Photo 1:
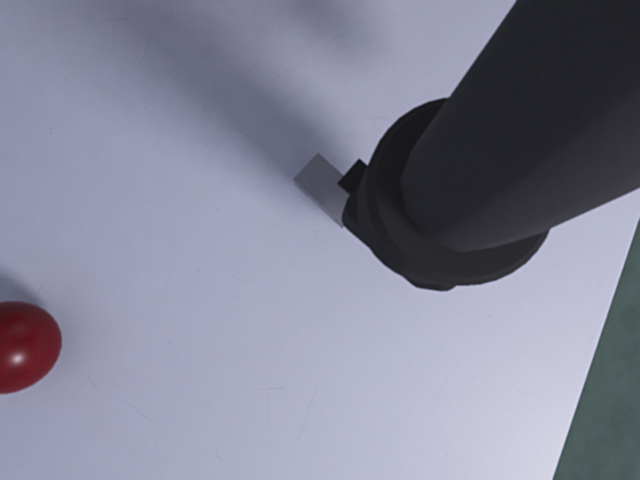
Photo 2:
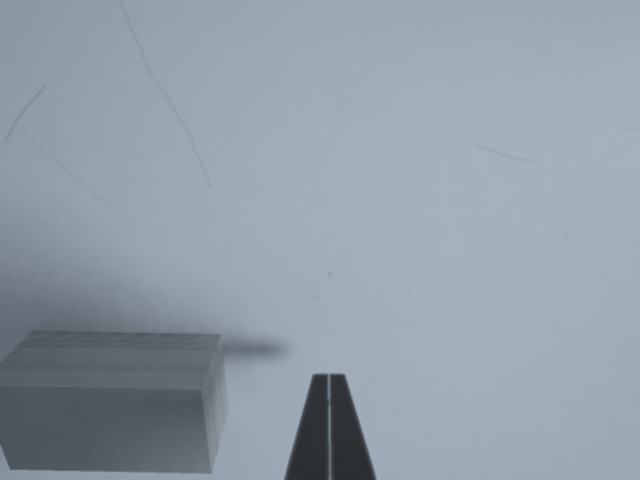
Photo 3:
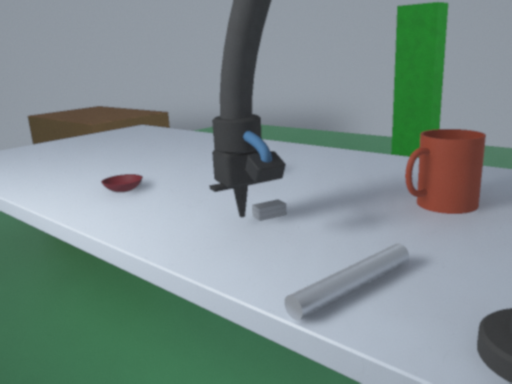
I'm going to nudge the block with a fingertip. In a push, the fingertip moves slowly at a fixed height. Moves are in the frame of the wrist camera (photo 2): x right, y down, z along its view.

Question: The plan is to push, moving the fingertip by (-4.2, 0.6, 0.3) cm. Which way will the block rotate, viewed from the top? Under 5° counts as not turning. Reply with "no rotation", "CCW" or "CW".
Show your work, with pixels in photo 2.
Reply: The push goes from (328, 380) to (147, 402).
In photo 2, it goes mostly left.
The center of mass is at (119, 399). Projected to the push's height, it's at (116, 403).
The push's line passes through the center of mass.
Pushing left, through the center of mass, slides it with almost no turn.
Answer: no rotation

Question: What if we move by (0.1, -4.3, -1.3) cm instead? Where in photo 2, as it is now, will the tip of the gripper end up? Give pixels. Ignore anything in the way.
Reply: (336, 182)
